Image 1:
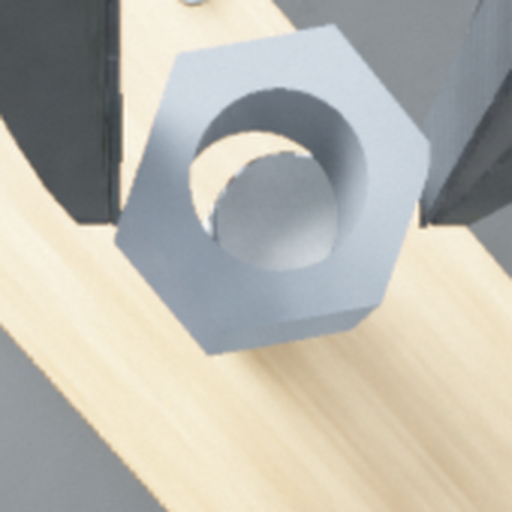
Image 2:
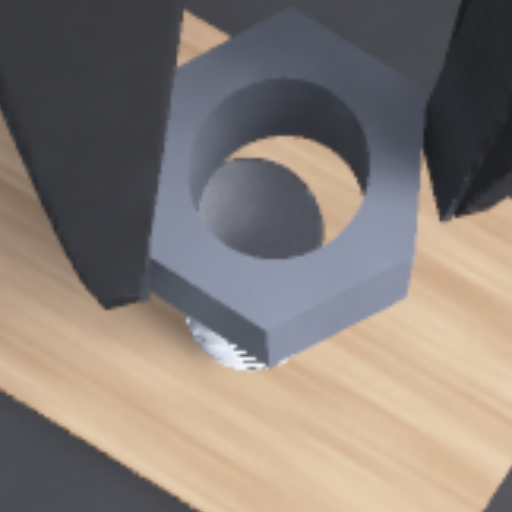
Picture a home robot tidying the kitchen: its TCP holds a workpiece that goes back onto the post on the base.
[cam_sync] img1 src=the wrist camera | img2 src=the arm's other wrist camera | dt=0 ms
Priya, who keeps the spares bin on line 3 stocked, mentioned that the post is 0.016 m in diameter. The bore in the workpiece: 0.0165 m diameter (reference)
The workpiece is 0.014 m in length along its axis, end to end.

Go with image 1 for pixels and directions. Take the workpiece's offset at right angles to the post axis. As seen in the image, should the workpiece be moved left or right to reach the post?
Right
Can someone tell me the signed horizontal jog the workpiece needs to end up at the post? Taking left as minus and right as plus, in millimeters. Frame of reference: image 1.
+3.5 mm
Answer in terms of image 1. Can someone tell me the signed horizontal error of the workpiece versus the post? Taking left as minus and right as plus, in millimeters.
-3.5 mm
